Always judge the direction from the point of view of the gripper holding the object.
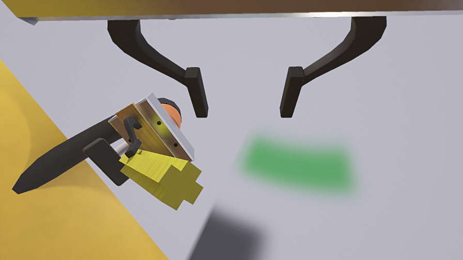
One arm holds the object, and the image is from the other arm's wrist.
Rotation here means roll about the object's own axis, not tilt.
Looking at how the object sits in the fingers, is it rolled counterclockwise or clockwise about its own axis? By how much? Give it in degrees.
clockwise, 14°
